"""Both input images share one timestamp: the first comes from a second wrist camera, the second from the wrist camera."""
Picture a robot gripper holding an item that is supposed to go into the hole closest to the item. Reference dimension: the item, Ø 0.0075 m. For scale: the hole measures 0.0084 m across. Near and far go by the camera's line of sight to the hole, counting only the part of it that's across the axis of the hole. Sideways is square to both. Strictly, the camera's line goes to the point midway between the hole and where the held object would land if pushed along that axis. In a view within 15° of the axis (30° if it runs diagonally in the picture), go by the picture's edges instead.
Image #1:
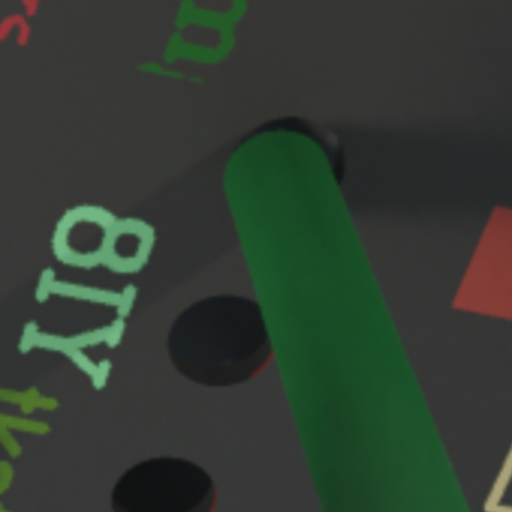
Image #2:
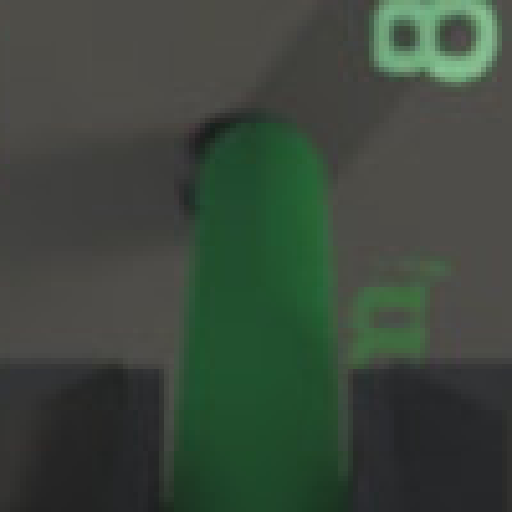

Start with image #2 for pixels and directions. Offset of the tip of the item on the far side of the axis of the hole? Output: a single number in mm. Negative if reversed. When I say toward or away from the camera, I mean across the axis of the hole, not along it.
-0.1

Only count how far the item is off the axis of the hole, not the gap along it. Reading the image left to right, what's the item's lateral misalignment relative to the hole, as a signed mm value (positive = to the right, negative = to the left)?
+1.0 mm

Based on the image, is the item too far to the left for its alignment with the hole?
No

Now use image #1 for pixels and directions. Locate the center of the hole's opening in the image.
[287, 168]

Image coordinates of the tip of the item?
[276, 177]

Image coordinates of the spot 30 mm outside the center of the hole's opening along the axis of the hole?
[373, 415]

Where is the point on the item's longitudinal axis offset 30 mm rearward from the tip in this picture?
[365, 428]

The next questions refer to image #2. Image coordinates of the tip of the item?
[262, 181]

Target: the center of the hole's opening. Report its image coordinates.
[244, 175]

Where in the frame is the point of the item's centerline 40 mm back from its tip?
[258, 439]

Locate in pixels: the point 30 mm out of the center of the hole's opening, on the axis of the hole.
[242, 346]

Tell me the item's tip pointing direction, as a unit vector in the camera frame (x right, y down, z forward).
[0.01, -0.12, 0.99]

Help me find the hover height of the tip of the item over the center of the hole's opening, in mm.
1.6 mm

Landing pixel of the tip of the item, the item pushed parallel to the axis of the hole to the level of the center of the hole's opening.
[262, 174]

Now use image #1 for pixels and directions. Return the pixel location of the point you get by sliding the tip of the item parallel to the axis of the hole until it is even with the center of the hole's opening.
[272, 166]

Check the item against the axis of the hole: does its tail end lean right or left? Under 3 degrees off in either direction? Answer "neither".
neither

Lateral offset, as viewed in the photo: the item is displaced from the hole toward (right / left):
Left

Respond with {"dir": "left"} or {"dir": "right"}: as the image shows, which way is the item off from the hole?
{"dir": "left"}
